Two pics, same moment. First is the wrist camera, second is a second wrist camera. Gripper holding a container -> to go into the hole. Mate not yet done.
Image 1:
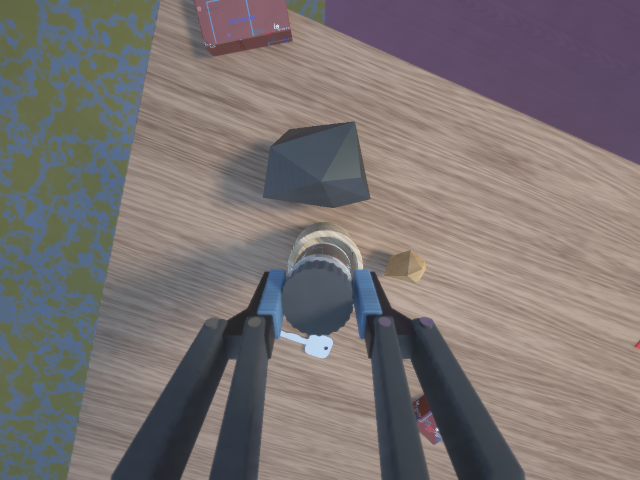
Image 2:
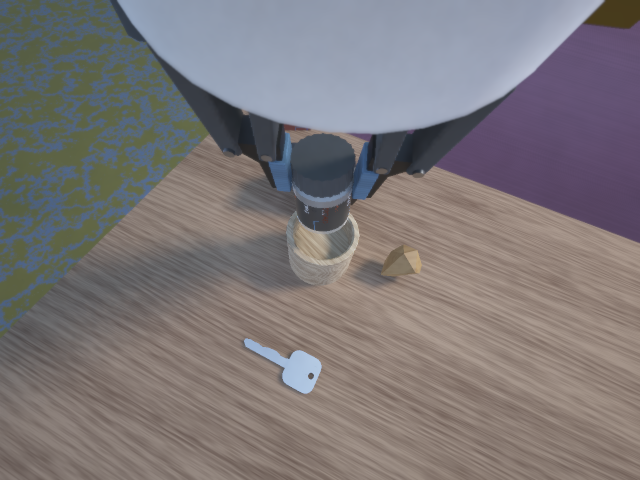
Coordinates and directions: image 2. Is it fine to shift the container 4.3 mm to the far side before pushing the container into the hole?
Not yet. That move goes the wrong way. Swing the container's back end 4° right, pivoting on its leading end. Move the container 4.3 mm to the near side. Then slide it straight in.

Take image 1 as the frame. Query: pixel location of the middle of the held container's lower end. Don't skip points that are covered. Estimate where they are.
(323, 268)

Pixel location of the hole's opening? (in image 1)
(325, 267)

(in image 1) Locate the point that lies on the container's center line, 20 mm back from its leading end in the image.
(321, 279)

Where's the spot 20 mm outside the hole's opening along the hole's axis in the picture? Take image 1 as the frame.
(326, 277)

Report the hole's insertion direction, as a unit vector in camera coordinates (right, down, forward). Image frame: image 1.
[-0.01, -0.22, 0.97]

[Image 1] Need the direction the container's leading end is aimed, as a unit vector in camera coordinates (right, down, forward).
[0.06, -0.22, 0.97]

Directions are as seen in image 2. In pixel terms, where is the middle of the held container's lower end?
(322, 213)

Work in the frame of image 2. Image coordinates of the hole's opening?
(323, 231)

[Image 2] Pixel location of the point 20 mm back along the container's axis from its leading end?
(322, 193)

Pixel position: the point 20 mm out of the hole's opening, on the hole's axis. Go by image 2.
(325, 215)

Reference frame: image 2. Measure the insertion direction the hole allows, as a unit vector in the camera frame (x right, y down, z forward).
[-0.07, 0.45, 0.89]

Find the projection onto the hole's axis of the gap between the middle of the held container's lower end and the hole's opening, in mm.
14.7

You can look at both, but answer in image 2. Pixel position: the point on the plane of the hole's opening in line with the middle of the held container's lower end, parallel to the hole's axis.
(321, 225)

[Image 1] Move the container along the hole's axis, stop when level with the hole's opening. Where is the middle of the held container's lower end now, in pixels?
(323, 261)

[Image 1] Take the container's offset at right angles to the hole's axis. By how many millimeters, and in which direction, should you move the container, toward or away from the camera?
4.5 mm away from the camera

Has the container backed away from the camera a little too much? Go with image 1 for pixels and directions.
No
